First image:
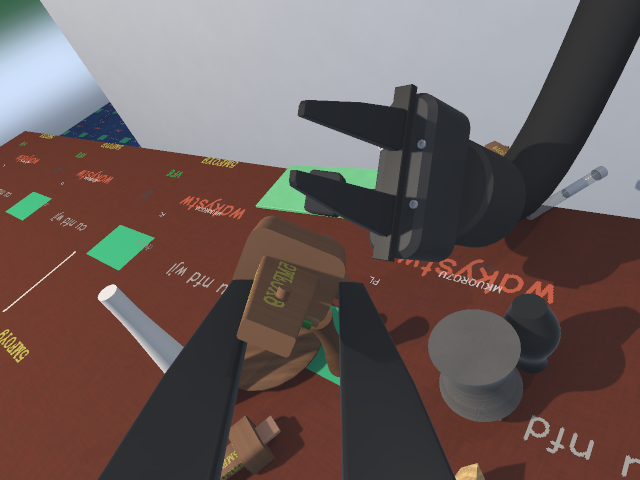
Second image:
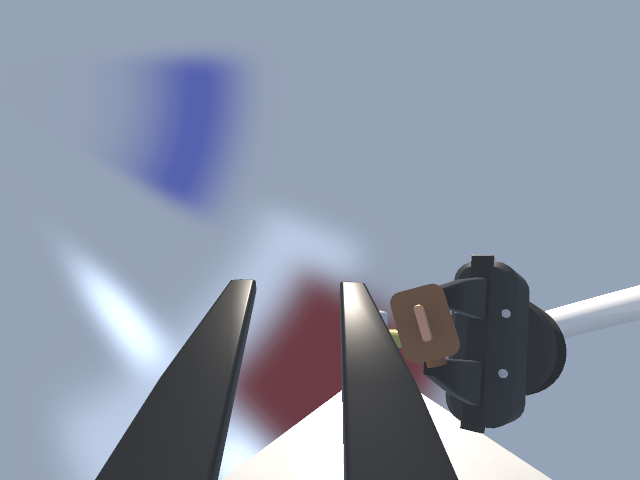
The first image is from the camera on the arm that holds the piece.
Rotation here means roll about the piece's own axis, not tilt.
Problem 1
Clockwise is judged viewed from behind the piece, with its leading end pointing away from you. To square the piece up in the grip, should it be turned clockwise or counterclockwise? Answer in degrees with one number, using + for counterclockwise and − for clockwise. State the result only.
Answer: 21
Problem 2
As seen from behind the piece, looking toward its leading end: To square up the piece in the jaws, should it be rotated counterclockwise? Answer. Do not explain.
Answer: Yes
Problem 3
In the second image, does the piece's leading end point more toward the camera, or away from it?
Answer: Toward
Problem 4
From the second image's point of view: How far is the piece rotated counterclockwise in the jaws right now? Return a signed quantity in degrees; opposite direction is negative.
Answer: 21
